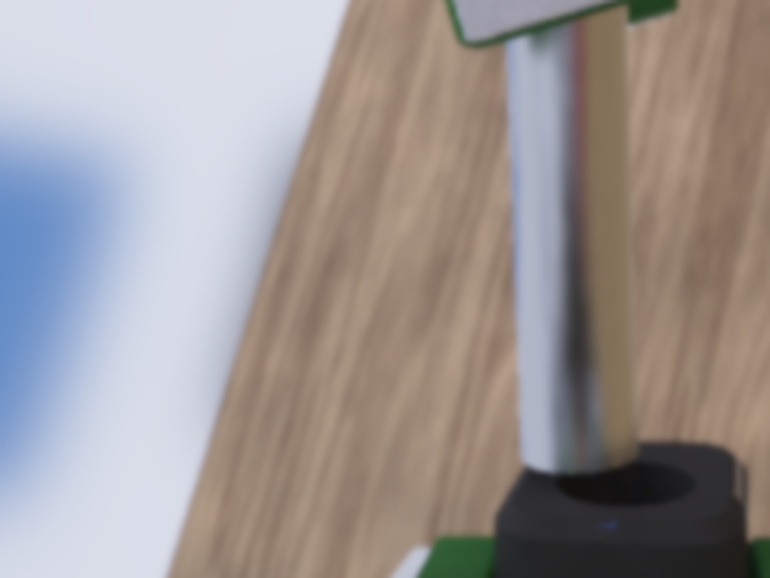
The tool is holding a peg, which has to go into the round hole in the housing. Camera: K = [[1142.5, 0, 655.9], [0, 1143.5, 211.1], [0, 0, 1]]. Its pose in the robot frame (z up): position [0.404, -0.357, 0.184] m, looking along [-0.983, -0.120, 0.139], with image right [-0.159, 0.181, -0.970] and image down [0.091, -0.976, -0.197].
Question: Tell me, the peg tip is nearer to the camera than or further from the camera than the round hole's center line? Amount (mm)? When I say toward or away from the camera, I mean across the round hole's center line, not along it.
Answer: 3 mm further
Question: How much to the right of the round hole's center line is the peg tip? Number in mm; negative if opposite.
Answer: -4
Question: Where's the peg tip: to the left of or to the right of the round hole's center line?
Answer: left
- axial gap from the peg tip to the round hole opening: 2 mm
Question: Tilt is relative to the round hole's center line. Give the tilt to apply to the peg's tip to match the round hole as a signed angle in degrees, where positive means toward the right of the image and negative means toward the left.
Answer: -2°
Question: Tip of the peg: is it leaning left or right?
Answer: Right.
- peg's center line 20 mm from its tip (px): (573, 250)
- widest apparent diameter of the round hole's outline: 139 px
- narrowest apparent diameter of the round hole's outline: 46 px
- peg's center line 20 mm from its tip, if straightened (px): (580, 249)
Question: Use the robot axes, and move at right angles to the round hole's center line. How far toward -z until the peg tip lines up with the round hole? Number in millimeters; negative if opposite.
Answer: +5
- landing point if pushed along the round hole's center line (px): (580, 472)
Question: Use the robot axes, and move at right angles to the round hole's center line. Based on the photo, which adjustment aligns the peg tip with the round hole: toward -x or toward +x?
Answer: +x
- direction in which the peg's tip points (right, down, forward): [0.02, 0.99, 0.11]
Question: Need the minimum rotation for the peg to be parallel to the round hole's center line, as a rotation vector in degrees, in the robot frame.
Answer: [-2, 0, 1]
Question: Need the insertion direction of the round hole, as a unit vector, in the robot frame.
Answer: [0.00, -0.98, -0.18]
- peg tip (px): (580, 453)
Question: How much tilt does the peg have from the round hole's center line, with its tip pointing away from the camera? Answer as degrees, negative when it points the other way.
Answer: +1
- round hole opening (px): (625, 482)
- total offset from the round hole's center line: 5 mm
